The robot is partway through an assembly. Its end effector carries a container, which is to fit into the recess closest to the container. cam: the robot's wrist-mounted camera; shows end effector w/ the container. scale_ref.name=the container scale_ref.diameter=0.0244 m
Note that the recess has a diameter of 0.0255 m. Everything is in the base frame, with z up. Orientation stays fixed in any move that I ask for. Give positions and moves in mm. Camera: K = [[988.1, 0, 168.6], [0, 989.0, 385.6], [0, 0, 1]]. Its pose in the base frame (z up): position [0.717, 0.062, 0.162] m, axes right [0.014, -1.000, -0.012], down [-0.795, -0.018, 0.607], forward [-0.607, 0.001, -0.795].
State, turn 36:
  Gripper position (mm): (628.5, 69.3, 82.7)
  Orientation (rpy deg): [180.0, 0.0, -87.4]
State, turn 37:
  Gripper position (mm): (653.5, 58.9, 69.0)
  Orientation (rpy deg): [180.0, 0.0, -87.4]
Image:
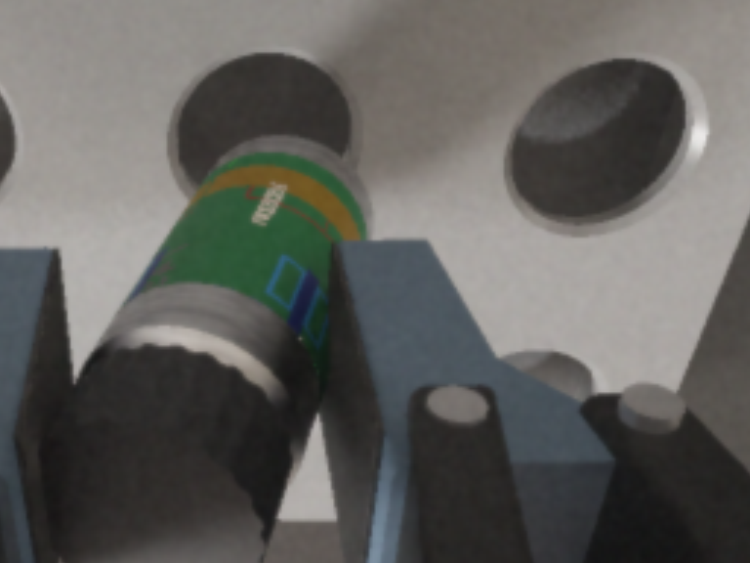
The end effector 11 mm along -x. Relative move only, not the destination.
(-11.0, 0.0, 0.0)

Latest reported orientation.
[180.0, 0.0, -87.4]
